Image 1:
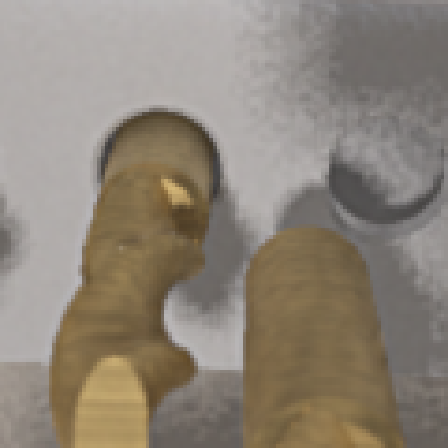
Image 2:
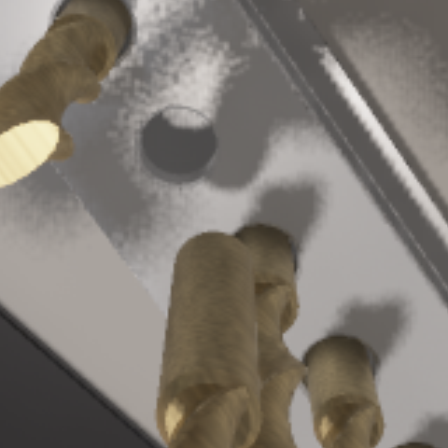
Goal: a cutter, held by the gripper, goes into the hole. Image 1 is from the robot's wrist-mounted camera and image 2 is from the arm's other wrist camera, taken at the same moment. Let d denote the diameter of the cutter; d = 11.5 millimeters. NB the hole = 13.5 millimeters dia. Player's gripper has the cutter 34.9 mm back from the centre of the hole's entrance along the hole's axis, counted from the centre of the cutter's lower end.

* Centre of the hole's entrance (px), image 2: (177, 148)
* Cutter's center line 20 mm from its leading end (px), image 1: (314, 358)
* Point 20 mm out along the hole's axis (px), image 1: (404, 230)
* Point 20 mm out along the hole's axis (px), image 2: (172, 183)
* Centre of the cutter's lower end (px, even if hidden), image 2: (213, 266)
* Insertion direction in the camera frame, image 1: [-0.01, -0.13, 0.99]
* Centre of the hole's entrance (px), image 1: (389, 180)
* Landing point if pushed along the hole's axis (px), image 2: (216, 191)
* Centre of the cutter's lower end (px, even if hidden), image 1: (306, 283)
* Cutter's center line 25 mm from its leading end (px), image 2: (211, 340)
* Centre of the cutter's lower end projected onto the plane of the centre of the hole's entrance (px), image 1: (296, 187)
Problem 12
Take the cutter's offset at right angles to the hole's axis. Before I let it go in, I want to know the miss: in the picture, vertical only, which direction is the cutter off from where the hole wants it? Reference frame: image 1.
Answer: Down
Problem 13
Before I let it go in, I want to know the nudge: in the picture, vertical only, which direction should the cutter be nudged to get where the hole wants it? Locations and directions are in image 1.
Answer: Up
